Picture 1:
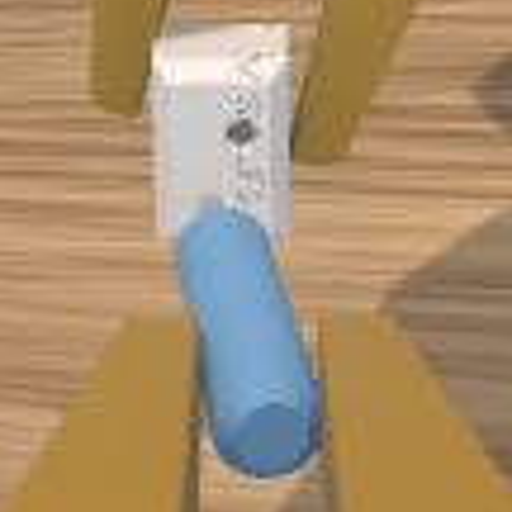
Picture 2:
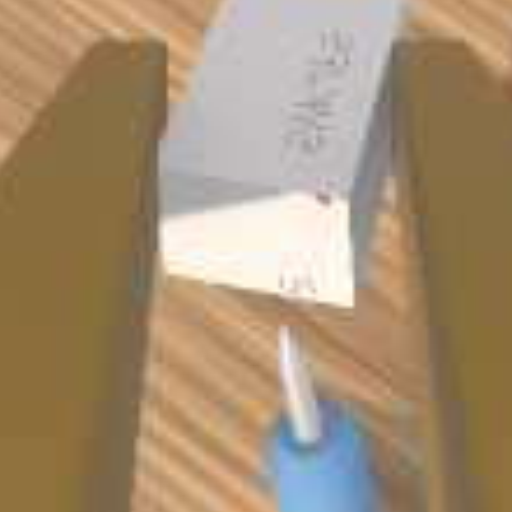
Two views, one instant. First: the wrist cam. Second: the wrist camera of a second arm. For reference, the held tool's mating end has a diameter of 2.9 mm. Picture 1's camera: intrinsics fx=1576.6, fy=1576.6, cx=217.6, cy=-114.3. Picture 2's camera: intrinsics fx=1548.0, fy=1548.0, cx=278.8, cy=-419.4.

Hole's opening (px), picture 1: (241, 135)
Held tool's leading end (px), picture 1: (205, 192)
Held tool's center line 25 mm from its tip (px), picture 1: (231, 284)
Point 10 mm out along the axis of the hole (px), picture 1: (241, 167)
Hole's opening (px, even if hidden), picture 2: (313, 228)
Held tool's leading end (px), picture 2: (283, 326)
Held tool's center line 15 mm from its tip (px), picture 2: (308, 431)
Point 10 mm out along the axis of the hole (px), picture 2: (319, 299)
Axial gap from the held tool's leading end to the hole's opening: 15.8 mm
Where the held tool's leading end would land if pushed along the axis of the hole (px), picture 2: (273, 217)
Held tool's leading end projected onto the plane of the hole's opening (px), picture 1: (208, 139)
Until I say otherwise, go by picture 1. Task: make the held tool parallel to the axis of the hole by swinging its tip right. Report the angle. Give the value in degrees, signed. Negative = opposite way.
7
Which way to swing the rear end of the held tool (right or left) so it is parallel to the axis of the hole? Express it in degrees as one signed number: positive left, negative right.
7
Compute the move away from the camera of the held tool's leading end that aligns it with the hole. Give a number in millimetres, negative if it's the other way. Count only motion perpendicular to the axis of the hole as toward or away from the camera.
-0.7
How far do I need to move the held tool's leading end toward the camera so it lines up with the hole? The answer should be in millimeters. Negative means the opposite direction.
0.7
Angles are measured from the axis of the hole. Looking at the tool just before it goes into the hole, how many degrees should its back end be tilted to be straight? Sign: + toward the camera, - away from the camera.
-3°
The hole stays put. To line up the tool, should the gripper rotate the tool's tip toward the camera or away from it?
Rotate the tip 3° toward the camera.
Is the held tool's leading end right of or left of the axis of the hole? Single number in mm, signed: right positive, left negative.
-4.2
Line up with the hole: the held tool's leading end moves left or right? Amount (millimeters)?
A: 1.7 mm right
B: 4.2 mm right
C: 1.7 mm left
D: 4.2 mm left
B
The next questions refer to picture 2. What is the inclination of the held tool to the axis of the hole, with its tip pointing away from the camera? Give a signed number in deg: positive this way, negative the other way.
5
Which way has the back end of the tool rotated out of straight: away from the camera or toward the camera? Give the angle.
Toward the camera, 5°
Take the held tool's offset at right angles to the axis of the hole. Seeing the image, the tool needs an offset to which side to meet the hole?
The right
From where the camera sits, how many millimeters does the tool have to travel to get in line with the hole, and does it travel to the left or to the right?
3.8 mm, to the right
